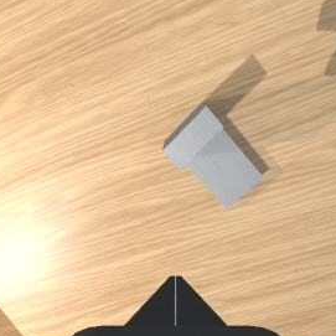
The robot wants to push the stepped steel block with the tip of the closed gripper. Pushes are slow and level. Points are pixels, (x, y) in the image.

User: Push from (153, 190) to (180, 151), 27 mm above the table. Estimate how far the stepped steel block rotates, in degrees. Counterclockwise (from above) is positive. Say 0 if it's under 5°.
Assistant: -18
